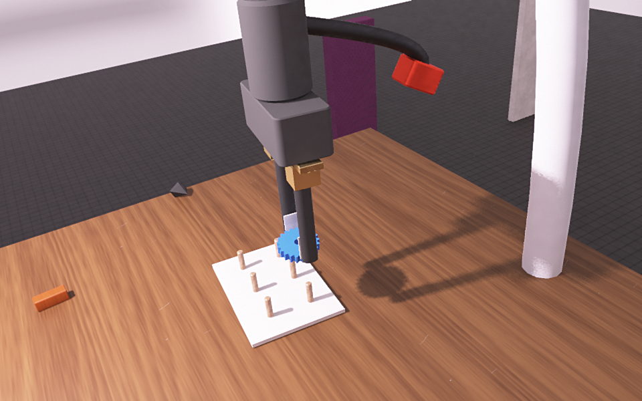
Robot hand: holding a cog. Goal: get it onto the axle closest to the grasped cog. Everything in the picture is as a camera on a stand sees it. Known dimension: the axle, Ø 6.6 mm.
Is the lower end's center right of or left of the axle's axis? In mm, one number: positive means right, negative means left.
-5.4

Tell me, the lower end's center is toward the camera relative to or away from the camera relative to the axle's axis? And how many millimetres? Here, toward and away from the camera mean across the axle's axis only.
Away, 1.2 mm

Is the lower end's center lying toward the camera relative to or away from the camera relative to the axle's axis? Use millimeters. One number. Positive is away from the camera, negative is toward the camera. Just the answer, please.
1.2

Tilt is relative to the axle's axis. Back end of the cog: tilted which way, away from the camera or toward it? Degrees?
Toward the camera, 9°

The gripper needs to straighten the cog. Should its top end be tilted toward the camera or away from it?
away

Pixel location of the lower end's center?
(298,247)

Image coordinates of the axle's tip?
(308,282)

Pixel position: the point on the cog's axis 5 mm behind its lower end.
(298,244)

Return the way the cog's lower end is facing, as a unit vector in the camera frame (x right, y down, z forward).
[0.03, 0.76, 0.65]

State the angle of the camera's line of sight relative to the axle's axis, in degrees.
51°

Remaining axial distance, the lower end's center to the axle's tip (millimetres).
43.0 mm

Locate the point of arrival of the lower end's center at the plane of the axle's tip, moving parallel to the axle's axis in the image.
(302,282)

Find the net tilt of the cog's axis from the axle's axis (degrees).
10°
